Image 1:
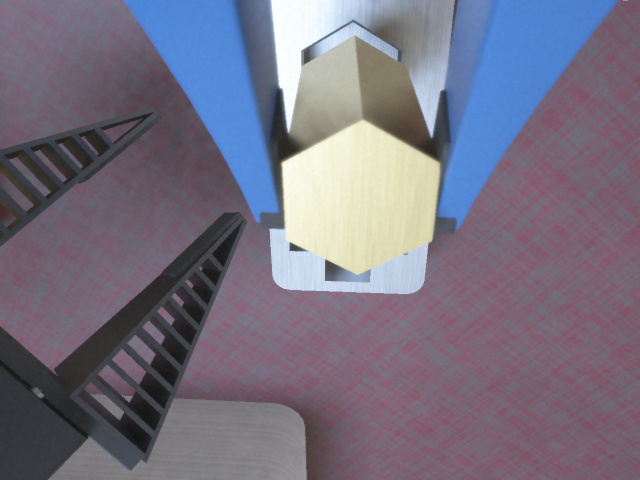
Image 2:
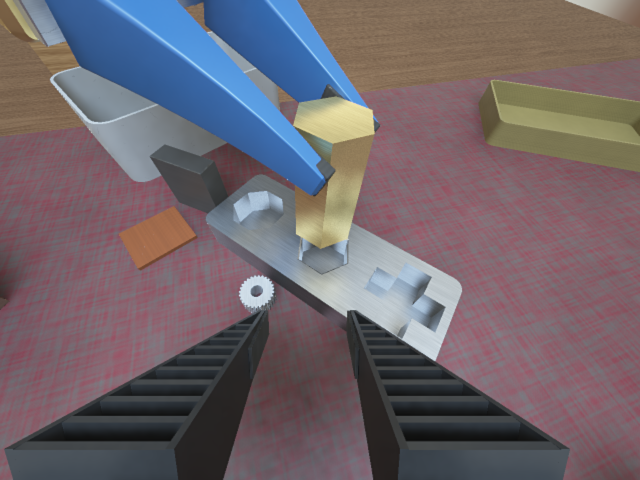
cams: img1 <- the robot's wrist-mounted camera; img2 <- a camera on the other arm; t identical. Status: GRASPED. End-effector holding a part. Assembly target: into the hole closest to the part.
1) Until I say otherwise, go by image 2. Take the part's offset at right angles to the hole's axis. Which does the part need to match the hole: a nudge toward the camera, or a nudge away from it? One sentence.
It needs a nudge toward the camera.
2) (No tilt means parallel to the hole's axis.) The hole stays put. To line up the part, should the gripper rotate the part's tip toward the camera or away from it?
Rotate the tip 2° away from the camera.
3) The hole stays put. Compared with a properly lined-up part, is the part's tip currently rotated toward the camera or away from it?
The tip is rotated 2° toward the camera.
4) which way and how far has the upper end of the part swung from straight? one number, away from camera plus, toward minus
+2°
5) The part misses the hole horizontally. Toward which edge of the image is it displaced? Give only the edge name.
left
